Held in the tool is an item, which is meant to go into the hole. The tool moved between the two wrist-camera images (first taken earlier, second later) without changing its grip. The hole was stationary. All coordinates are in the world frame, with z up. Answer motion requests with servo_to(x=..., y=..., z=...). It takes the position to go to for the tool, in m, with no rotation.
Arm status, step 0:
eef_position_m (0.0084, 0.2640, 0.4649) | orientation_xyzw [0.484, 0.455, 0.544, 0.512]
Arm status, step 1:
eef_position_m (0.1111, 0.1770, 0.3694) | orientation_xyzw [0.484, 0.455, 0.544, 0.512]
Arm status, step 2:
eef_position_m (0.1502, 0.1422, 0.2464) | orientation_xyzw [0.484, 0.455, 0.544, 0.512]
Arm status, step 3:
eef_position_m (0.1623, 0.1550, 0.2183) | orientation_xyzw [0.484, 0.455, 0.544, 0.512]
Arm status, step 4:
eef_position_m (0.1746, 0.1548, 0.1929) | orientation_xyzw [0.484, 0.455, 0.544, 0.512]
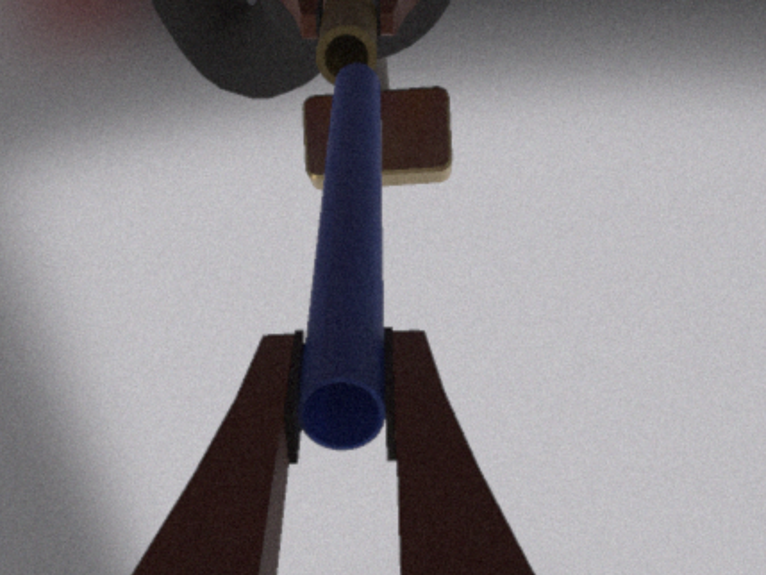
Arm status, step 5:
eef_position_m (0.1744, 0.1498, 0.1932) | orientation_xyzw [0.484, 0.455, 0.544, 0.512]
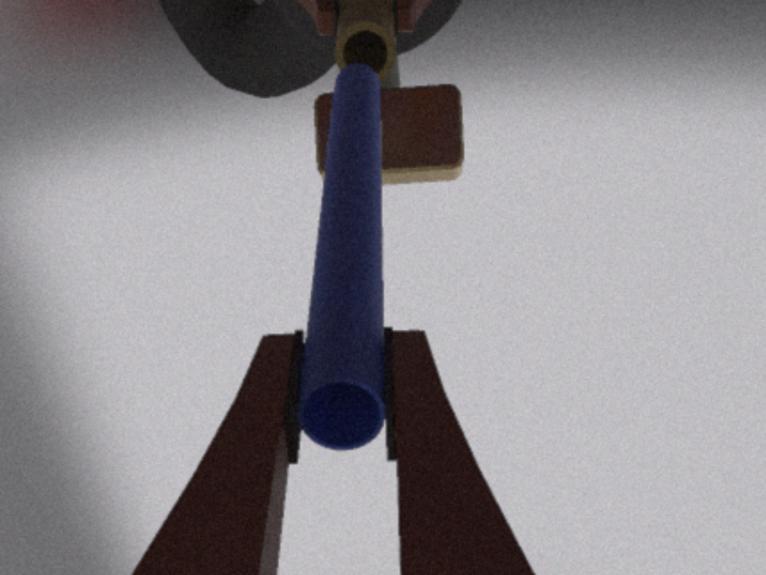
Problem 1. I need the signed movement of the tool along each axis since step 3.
(0.0121, -0.0052, -0.0251)

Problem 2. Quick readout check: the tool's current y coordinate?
0.1498
